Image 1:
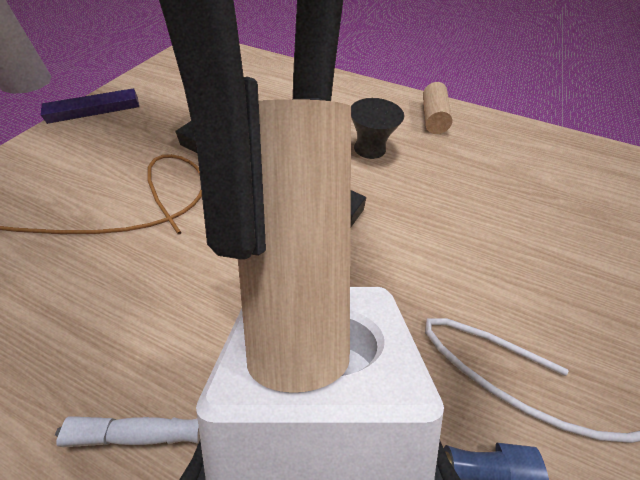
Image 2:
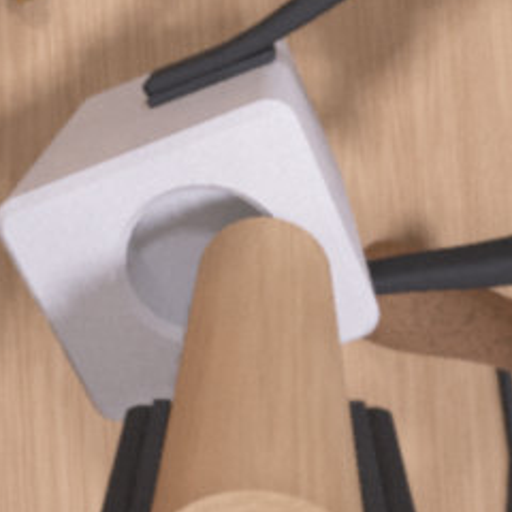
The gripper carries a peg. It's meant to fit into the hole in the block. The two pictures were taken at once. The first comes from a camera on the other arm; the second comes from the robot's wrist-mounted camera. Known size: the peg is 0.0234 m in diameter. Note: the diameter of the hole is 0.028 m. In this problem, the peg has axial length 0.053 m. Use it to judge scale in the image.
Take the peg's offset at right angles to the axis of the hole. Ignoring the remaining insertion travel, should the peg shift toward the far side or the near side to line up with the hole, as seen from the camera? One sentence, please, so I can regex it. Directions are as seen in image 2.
It should shift toward the near side.
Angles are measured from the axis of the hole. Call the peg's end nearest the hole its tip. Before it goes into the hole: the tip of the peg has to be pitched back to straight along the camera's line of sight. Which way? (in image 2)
Away from the lens
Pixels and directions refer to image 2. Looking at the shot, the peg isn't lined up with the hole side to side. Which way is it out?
Right
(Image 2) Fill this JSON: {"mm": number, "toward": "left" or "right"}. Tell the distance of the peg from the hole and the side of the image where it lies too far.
{"mm": 11, "toward": "right"}
